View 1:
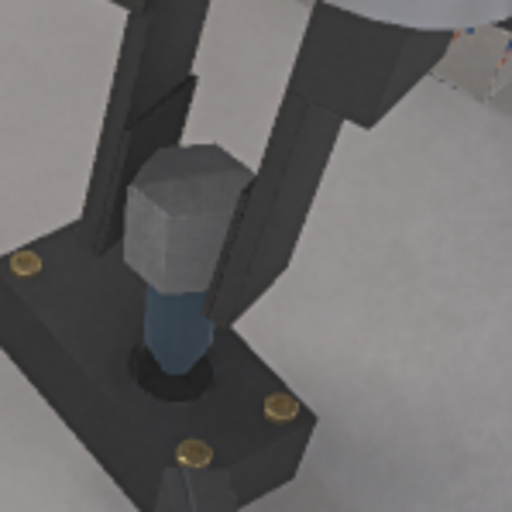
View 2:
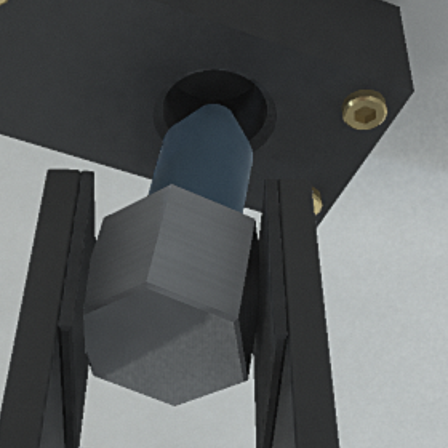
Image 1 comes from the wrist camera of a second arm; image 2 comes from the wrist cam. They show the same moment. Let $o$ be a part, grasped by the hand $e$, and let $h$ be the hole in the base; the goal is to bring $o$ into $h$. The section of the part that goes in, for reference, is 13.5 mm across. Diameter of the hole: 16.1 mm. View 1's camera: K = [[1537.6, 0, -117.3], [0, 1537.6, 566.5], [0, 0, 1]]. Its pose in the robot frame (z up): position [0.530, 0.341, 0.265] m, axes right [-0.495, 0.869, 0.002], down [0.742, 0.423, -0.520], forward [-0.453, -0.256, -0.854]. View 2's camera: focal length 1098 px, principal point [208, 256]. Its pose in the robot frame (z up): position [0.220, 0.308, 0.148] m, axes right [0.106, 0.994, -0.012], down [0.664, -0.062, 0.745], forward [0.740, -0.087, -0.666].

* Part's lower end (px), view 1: [175, 364]
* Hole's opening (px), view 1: [174, 366]
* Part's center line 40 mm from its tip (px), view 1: [190, 205]
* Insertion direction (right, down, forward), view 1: [0.00, 0.52, 0.85]
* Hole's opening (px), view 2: [214, 117]
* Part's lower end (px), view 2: [215, 119]
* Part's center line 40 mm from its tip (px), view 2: [169, 314]
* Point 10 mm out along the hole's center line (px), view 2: [214, 162]
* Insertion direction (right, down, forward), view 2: [0.01, -0.75, 0.67]
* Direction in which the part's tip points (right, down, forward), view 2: [0.15, -0.70, 0.70]
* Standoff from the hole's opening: 0.6 mm
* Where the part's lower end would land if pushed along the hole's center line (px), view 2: [215, 117]
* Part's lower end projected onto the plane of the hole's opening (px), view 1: [174, 366]
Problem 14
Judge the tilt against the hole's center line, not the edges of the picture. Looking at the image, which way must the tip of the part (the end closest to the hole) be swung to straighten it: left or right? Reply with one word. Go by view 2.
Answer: left
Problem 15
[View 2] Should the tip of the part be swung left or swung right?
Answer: It should be swung left.
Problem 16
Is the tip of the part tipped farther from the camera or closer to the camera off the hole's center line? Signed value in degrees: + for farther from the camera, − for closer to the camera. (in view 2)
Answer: 3
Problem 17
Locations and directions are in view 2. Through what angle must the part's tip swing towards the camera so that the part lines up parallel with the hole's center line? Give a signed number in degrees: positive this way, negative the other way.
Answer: 3
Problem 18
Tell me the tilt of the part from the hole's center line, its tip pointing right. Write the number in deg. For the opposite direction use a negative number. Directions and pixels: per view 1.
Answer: 6
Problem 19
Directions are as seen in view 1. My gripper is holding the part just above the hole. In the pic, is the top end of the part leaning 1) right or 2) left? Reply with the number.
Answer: 2
